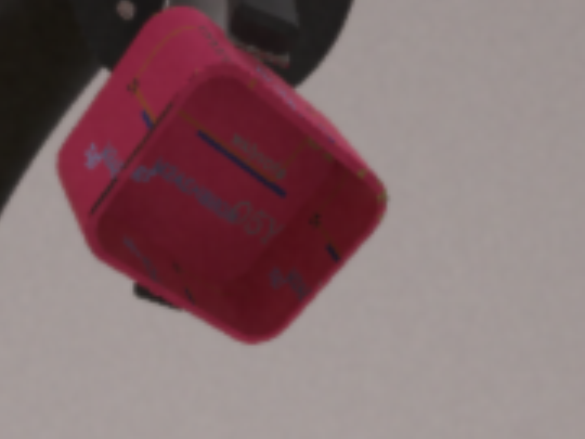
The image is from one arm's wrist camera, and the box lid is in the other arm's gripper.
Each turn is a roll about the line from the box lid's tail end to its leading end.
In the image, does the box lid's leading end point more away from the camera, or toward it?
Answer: Toward
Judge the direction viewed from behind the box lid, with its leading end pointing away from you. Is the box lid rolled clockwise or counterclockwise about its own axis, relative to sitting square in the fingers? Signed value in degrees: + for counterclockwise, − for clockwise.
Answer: +21
